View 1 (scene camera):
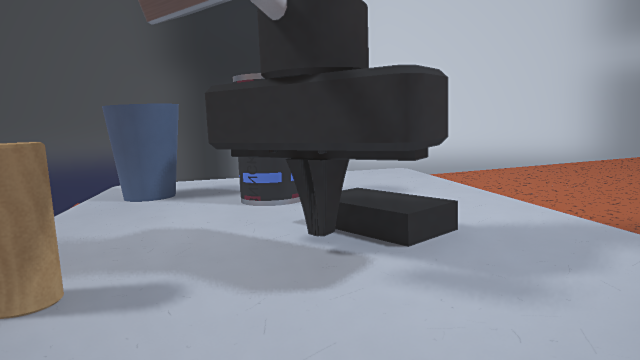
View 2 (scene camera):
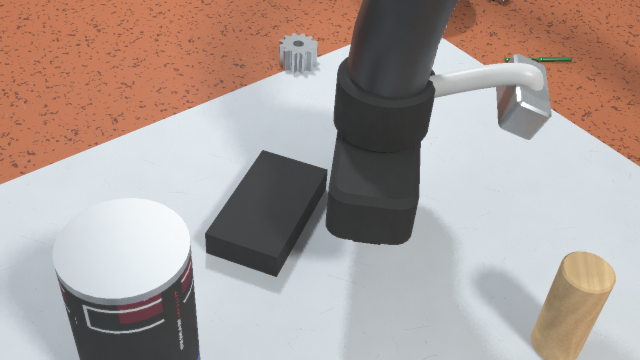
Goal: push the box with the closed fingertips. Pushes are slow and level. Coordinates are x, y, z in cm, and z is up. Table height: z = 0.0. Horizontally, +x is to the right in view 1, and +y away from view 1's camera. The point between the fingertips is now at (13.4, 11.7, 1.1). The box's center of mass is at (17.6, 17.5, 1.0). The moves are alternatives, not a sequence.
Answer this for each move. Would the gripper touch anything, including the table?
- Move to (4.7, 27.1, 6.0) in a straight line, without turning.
Yes.
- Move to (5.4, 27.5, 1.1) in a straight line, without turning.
Yes.
